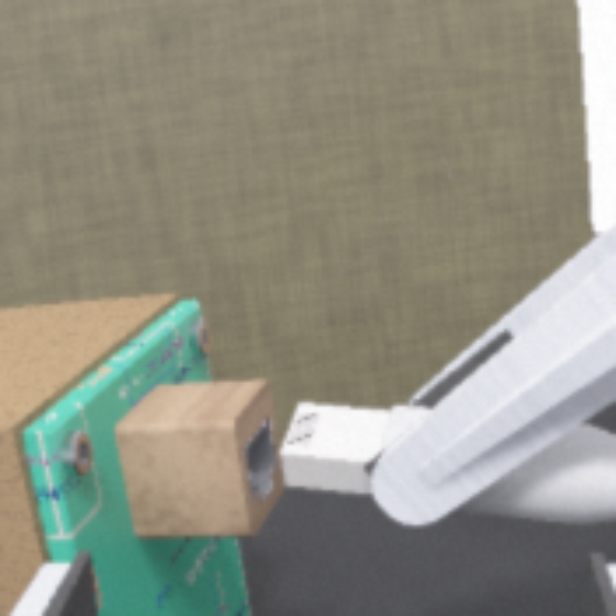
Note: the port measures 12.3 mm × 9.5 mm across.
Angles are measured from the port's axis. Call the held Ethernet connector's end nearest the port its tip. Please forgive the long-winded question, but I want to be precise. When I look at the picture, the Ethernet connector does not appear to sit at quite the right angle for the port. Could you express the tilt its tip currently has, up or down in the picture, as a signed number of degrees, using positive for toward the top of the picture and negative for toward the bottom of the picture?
+7°
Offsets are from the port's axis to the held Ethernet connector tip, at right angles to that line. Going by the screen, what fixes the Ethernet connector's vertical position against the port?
Bring it lower
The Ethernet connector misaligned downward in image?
No
